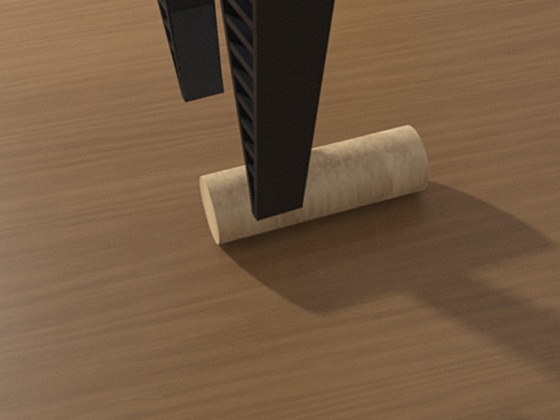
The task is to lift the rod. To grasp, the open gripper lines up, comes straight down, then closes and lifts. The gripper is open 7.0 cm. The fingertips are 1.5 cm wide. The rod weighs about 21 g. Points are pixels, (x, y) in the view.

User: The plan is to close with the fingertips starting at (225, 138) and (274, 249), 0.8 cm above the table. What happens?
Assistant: It's held firmly, and lifts cleanly.
